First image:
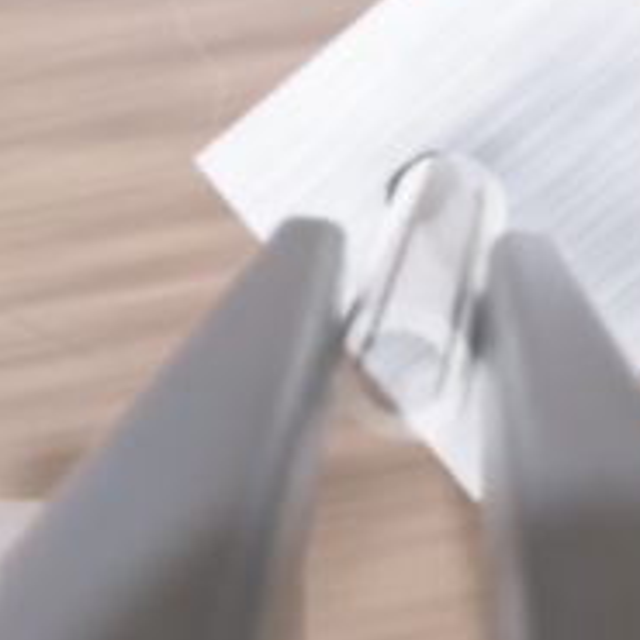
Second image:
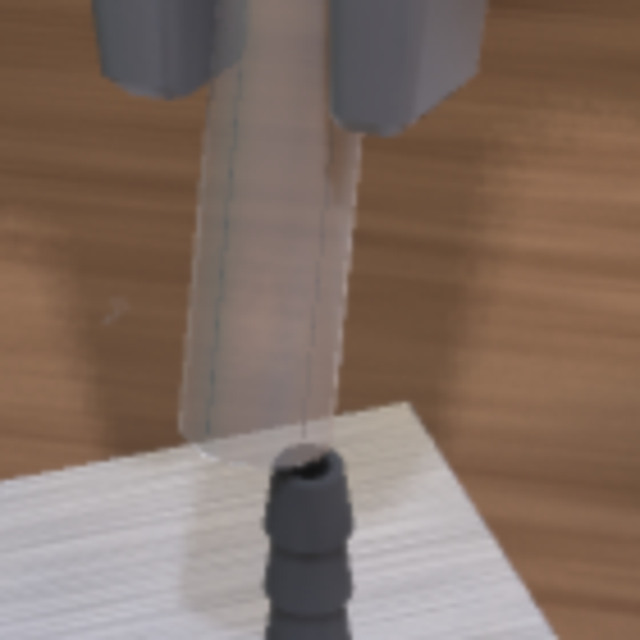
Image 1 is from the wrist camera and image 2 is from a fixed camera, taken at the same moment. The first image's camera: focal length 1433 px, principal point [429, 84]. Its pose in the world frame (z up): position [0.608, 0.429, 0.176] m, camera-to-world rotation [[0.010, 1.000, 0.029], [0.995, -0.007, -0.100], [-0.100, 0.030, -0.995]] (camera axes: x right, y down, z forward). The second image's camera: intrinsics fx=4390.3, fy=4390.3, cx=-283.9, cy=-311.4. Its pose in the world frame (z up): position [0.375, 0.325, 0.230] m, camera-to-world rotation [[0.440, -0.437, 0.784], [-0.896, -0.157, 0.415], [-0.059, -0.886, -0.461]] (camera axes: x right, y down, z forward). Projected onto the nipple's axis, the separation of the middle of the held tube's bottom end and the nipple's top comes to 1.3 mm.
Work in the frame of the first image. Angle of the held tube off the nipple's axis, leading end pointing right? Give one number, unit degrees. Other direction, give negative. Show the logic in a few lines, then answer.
Leading end at [450, 205]
30 mm back along its center line: [416, 320]
If it were straight, that would be at [420, 245]
The difference has a component of 4.7 px left
At about 11.82 px/mm, that's 4.7 / 11.82 = 0.4 mm
Its back end leans asin(0.4 / 30) = 1° that way, so its leading end points right
=> 1

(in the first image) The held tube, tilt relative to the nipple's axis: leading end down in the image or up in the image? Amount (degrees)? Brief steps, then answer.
Leading end at [450, 205]
30 mm back along its center line: [416, 320]
If it were straight, that would be at [420, 245]
The difference has a component of 75.9 px down in the image
At about 11.77 px/mm, that's 75.9 / 11.77 = 6.4 mm
Its back end leans asin(6.4 / 30) = 12° that way, so its leading end points up in the image
=> 12 deg up

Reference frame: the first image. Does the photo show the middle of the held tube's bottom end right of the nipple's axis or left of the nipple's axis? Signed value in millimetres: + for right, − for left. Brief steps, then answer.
Leading end at [450, 205], nipple at [410, 200]
Gap along the axis ≈ 1.3 mm
Pushed straight on, it lands at [451, 203]
Its miss has a component of 41.4 px right
Scale that way ≈ 9.42 px/mm
Offset = 41.4 / 9.42 = 4.4 mm
=> 4.4

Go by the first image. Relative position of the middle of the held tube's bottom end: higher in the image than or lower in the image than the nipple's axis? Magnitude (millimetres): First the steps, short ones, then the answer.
Leading end at [450, 205], nipple at [410, 200]
Gap along the axis ≈ 1.3 mm
Pushed straight on, it lands at [451, 203]
Its miss has a component of 3.2 px down in the image
Scale that way ≈ 9.39 px/mm
Offset = 3.2 / 9.39 = 0.3 mm
=> 0.3 mm lower

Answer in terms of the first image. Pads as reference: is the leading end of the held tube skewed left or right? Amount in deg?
5 deg right
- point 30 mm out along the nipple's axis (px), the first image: [370, 238]
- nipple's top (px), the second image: [308, 465]
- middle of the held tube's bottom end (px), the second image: [254, 435]
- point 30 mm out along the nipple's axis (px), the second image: [310, 126]
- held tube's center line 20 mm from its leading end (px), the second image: [278, 188]
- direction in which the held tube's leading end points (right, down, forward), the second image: [-0.05, 0.96, 0.29]
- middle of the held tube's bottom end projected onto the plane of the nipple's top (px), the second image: [254, 449]

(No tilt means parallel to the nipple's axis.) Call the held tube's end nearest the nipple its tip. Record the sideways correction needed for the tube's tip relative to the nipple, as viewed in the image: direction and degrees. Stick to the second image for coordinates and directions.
Right, 5°

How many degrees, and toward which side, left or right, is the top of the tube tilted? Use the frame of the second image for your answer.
5 degrees, right
